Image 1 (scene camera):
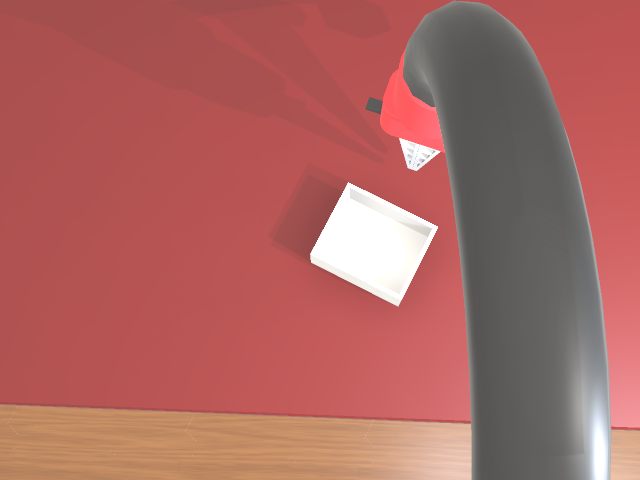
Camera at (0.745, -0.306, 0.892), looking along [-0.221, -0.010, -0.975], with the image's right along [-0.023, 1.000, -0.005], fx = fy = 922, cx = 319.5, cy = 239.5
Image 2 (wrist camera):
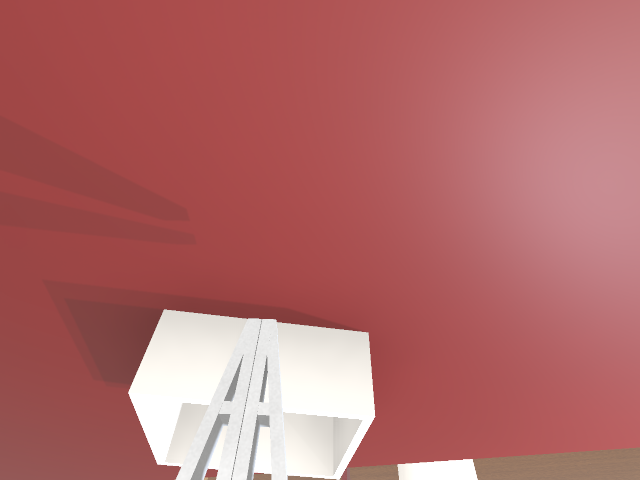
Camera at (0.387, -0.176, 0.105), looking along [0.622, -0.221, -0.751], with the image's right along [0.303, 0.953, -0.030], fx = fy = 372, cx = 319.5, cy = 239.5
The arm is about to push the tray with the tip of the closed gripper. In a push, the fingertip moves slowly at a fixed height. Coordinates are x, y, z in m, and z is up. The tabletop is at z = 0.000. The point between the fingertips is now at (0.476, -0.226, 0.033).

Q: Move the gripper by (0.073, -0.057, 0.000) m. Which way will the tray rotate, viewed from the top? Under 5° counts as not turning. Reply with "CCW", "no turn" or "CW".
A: CCW
